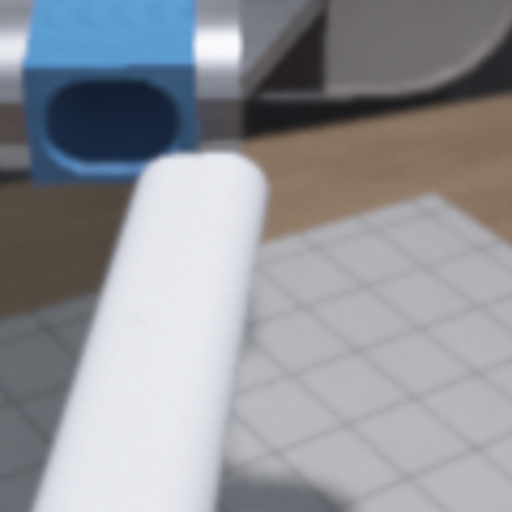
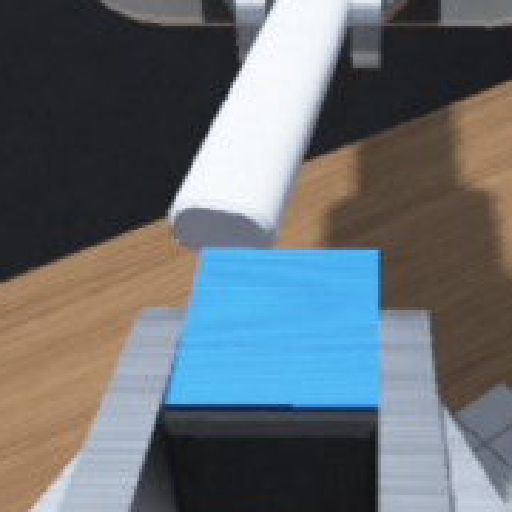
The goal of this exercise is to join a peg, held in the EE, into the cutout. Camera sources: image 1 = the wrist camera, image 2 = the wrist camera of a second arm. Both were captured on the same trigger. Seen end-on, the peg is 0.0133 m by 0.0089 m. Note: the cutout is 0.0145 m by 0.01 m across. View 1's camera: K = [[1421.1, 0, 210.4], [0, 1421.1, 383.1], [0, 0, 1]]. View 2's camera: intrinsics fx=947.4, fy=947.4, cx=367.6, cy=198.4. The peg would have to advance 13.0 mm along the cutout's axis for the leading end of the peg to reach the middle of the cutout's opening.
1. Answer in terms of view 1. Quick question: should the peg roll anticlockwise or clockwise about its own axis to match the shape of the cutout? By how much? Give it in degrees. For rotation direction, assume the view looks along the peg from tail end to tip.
Clockwise, 7°
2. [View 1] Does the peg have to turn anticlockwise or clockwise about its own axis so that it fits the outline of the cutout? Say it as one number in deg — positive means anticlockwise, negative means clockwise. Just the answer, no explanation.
-7
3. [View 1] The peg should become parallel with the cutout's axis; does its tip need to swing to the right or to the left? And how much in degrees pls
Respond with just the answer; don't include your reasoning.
Left, 7°
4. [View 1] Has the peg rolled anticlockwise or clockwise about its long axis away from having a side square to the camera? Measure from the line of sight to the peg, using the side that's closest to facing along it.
Anticlockwise
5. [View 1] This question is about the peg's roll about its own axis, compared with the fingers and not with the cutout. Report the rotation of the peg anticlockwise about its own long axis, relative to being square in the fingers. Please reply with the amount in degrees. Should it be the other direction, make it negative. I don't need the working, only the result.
7
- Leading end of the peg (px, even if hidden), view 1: (203, 190)
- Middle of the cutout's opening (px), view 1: (111, 126)
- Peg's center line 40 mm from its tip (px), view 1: (143, 434)
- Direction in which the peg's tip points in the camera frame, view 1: [0.11, -0.59, 0.80]
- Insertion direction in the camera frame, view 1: [-0.01, -0.60, 0.80]
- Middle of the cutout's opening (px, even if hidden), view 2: (293, 300)
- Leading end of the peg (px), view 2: (219, 233)
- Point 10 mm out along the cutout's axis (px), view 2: (299, 243)
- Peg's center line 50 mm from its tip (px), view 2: (298, 48)
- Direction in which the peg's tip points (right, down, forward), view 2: [-0.13, 0.58, -0.81]
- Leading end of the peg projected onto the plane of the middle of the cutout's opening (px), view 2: (203, 306)
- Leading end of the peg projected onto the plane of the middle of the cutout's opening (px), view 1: (202, 132)
